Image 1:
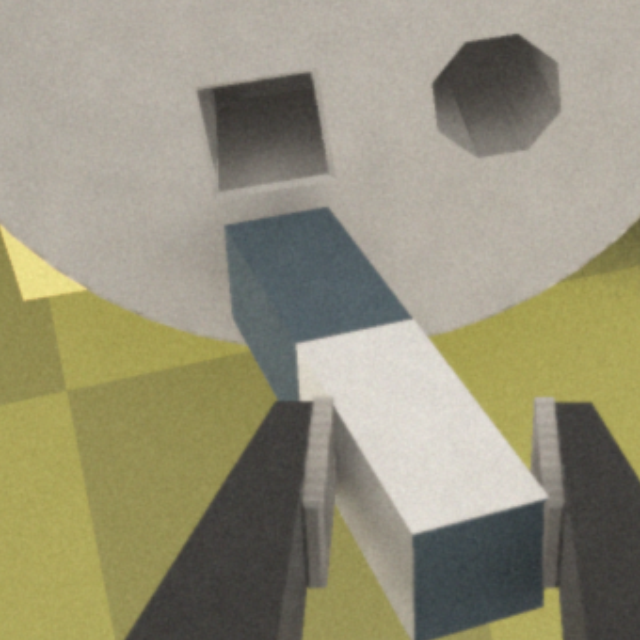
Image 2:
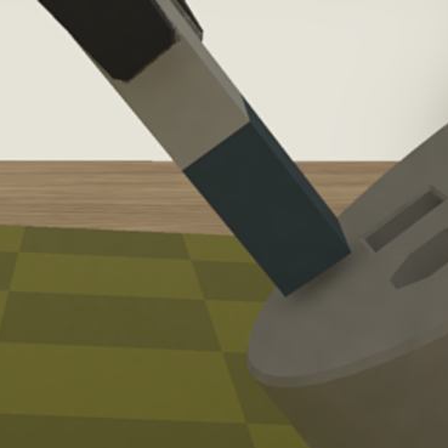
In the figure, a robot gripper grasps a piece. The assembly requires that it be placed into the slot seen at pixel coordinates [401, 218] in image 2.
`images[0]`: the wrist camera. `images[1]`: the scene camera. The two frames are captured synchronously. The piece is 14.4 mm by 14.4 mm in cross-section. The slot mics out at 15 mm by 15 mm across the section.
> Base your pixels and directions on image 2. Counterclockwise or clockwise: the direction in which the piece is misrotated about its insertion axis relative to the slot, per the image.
clockwise
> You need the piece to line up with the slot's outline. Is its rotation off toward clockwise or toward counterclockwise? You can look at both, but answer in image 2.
It's off toward clockwise.
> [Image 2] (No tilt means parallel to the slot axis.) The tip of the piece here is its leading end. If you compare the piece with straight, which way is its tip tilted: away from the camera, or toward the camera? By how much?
Away from the camera, 14 degrees
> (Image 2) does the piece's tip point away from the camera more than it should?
yes
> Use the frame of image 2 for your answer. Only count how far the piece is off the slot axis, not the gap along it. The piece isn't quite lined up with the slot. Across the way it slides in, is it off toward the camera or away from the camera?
away
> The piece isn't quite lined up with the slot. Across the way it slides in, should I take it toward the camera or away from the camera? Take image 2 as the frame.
toward
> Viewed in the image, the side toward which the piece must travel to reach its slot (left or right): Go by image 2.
Right
